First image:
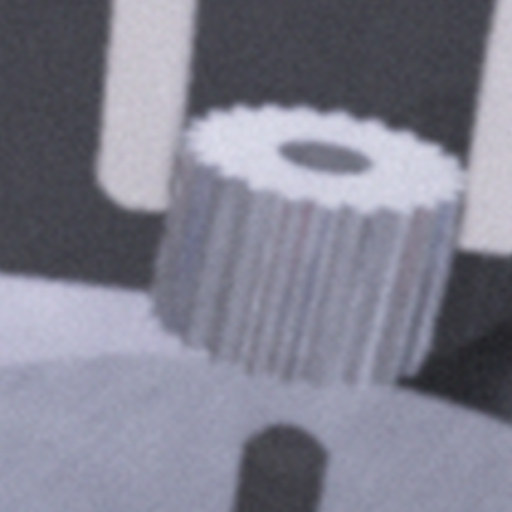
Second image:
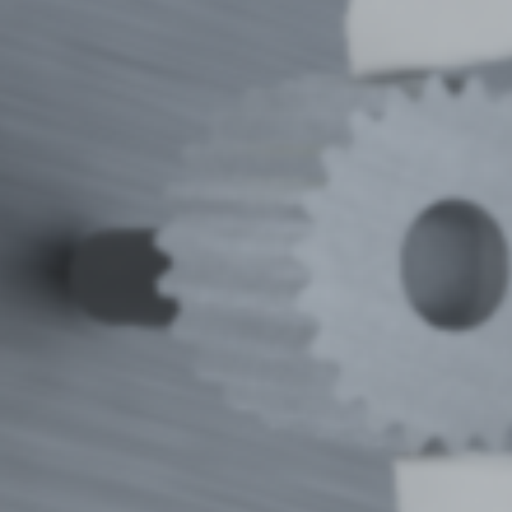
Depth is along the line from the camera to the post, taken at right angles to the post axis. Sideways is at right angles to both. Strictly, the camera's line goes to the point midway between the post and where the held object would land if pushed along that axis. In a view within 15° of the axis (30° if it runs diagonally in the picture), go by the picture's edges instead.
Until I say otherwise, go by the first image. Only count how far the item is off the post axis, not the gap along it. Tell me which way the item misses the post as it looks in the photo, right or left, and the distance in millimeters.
Left, 1.8 millimeters
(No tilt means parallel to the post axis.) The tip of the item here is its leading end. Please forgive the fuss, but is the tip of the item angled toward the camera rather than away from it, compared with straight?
Yes
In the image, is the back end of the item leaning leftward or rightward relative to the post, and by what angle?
Rightward, 3°
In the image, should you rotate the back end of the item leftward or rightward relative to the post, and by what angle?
Leftward, 3°
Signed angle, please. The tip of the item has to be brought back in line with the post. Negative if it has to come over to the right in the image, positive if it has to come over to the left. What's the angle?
-3°
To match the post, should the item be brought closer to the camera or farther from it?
Closer
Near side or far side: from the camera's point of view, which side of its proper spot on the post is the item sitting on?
Far side
